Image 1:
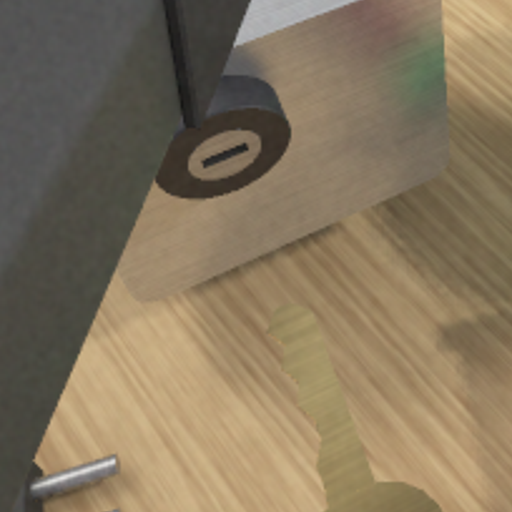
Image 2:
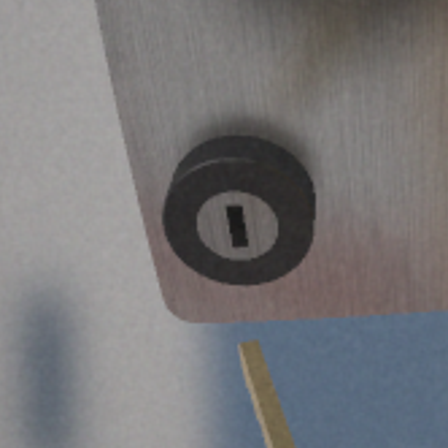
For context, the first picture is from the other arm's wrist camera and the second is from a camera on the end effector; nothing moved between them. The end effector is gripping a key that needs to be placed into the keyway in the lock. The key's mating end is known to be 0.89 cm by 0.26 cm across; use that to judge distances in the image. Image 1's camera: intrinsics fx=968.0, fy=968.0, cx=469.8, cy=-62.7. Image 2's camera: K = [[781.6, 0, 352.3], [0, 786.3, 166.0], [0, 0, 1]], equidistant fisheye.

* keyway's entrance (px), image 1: (225, 155)
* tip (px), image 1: (283, 306)
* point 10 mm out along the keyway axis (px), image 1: (239, 194)
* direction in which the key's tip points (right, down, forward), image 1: [-0.42, -0.81, 0.40]
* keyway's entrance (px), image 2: (237, 226)
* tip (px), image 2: (247, 350)
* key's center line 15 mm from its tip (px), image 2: (271, 423)
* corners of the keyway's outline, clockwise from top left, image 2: (225, 205), (241, 204), (249, 247), (232, 248)
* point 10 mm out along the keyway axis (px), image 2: (231, 260)
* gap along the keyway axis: 32.7 mm
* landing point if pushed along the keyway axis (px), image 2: (264, 224)
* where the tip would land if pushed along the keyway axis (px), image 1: (231, 168)

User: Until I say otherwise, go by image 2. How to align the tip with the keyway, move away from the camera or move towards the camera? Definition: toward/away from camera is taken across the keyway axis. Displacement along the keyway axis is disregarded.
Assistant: away

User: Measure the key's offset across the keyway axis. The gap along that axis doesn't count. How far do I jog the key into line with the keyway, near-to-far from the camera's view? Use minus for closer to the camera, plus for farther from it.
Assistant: +1.6 mm

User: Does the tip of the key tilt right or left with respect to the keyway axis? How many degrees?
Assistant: left, 17°

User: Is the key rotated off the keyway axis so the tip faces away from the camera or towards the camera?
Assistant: away

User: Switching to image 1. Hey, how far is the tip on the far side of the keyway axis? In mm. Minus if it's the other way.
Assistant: +5.1

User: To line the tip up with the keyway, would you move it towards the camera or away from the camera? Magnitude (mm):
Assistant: towards, 5.1 mm
